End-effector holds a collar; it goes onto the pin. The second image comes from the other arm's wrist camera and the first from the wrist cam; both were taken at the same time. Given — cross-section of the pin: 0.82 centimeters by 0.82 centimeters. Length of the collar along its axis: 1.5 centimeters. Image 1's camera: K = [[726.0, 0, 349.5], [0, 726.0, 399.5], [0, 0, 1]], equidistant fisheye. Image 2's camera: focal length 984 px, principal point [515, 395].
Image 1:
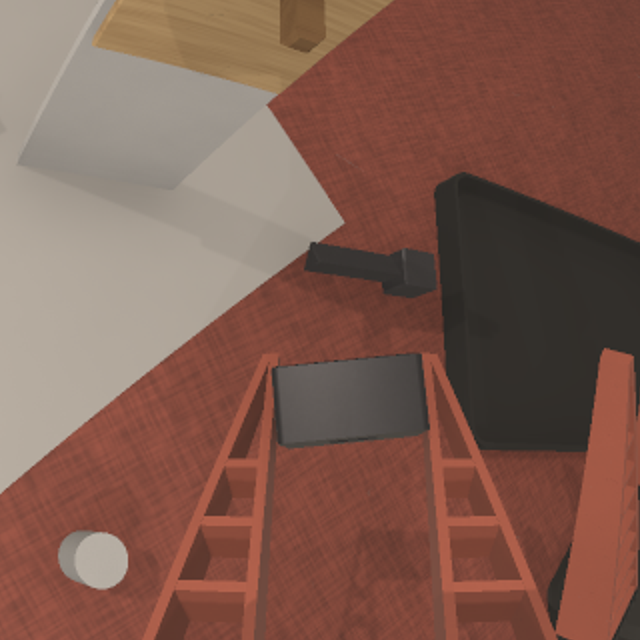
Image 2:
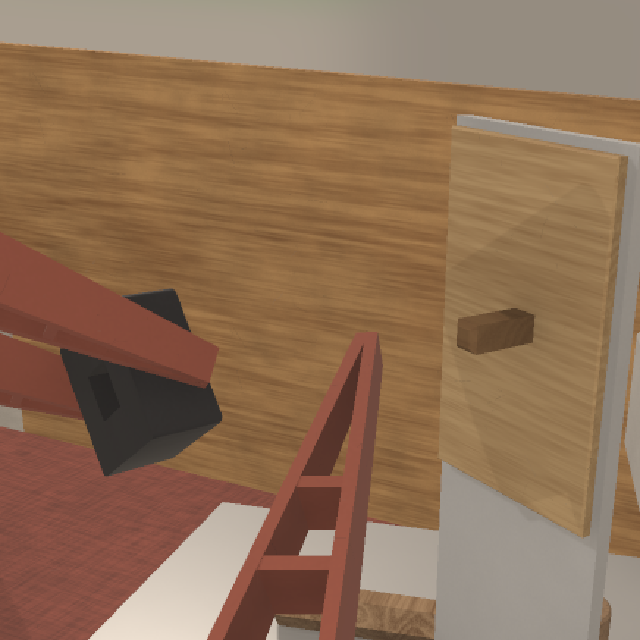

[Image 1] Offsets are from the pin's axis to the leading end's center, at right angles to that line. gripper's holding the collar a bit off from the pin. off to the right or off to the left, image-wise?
to the right
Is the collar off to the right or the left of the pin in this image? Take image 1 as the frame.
The right
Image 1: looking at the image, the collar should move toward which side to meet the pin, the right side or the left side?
the left side
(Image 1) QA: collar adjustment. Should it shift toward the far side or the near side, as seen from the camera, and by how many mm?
Far side, 2 mm
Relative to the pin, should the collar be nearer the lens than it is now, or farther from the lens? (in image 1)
Farther
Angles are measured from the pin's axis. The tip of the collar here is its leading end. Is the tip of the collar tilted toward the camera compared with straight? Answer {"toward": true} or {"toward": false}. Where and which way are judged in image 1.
{"toward": true}
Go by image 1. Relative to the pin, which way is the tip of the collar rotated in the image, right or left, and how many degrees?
Left, 3.1 degrees
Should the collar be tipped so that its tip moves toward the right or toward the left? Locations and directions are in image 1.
Its tip should move toward the right.
